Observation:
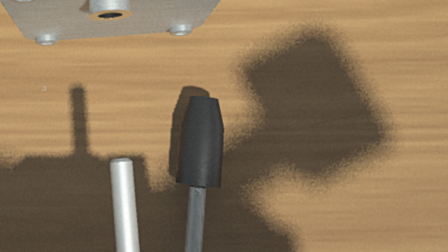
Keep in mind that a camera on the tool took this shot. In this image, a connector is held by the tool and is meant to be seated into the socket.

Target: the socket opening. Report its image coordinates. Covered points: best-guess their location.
(110, 15)
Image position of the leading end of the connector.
(120, 158)
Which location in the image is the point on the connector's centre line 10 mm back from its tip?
(125, 217)
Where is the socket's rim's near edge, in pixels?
(109, 12)
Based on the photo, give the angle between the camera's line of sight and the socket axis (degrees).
77 deg
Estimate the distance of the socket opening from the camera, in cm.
10.9 cm
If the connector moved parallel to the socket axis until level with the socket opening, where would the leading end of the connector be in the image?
(109, 15)
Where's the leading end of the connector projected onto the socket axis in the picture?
(121, 158)
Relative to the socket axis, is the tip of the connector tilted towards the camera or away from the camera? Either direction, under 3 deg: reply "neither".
neither
